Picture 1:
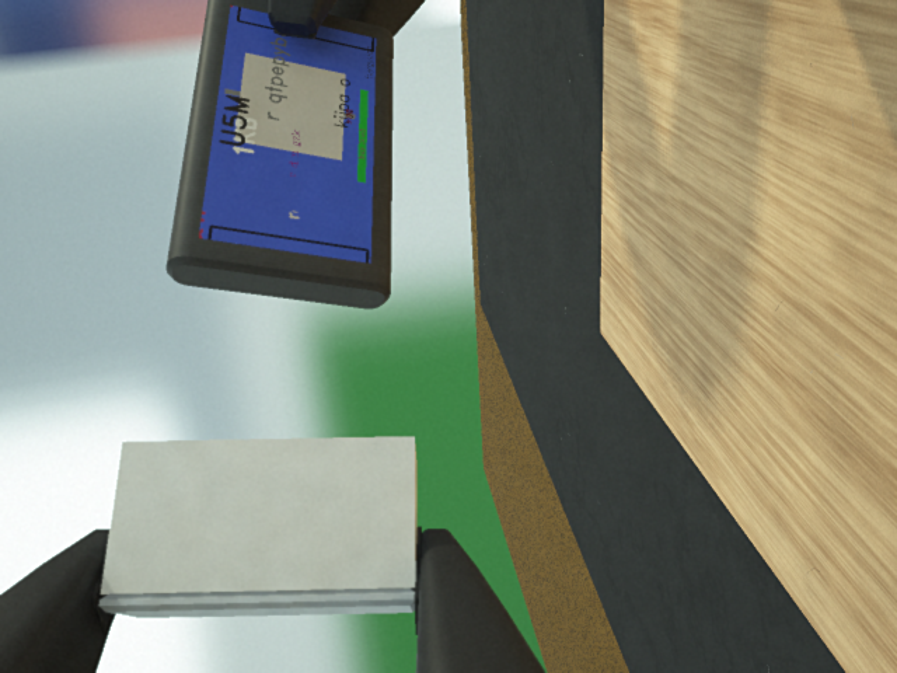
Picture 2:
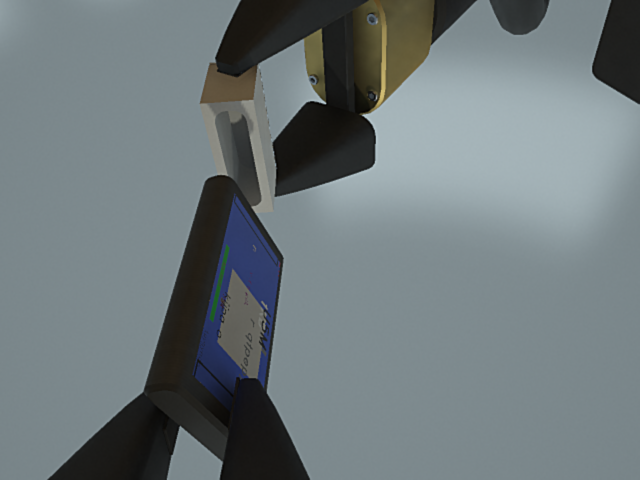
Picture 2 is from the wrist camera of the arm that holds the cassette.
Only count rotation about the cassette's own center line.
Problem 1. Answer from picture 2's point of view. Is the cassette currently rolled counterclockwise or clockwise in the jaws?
Counterclockwise
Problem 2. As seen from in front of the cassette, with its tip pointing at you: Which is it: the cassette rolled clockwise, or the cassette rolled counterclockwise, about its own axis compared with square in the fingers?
Clockwise
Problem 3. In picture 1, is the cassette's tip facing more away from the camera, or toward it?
Toward
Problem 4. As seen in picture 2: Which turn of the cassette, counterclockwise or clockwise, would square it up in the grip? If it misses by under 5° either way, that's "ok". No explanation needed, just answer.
Clockwise
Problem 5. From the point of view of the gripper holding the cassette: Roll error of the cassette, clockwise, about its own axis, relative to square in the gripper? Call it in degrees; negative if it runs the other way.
-20
